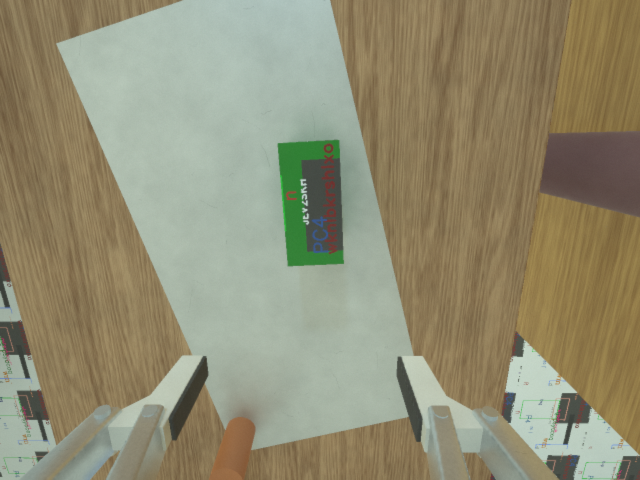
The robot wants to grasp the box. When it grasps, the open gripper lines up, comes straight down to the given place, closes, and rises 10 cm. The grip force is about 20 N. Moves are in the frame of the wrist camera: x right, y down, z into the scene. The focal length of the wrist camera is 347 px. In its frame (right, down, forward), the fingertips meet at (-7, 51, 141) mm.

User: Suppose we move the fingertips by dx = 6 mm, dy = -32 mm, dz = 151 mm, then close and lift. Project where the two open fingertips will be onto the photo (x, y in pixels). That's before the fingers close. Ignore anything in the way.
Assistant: (272, 262) and (363, 262)

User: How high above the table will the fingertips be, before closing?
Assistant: 47 mm

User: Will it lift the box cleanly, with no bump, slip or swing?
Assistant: No.
